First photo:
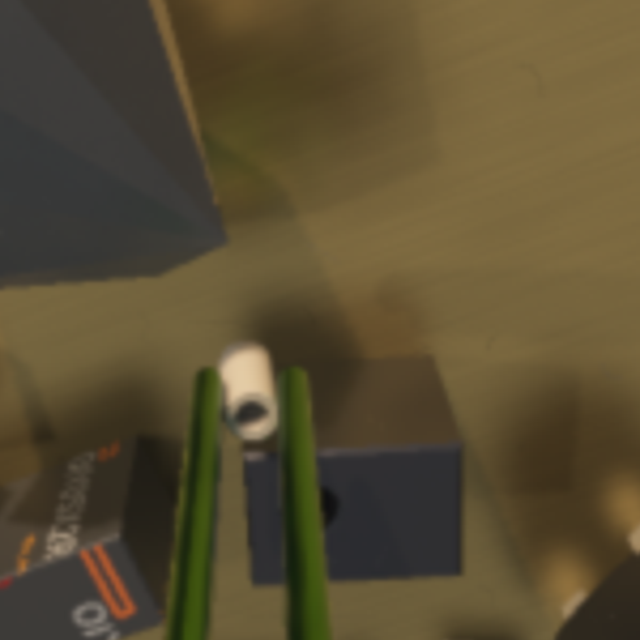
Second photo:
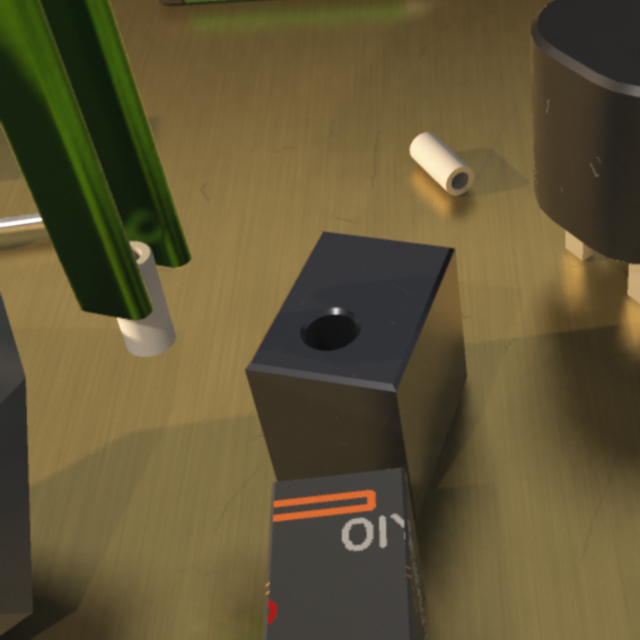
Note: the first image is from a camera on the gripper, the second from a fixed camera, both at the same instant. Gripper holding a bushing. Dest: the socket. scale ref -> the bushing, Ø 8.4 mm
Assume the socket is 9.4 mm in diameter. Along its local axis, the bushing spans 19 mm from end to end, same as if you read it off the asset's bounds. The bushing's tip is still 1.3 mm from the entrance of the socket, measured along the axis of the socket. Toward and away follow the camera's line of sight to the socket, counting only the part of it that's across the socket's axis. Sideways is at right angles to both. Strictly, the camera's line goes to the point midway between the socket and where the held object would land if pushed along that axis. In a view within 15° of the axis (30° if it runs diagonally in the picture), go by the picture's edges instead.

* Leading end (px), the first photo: (244, 364)
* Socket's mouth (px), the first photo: (311, 511)
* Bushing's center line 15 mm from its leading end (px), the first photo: (250, 405)
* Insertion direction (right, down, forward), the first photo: [-0.01, -0.37, 0.93]
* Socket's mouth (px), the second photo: (330, 329)
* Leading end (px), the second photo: (151, 340)
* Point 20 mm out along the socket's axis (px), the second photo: (313, 243)
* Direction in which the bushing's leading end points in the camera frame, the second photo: [0.01, 0.77, 0.64]
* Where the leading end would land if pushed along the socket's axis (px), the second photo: (153, 345)
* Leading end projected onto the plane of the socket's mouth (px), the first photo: (244, 361)
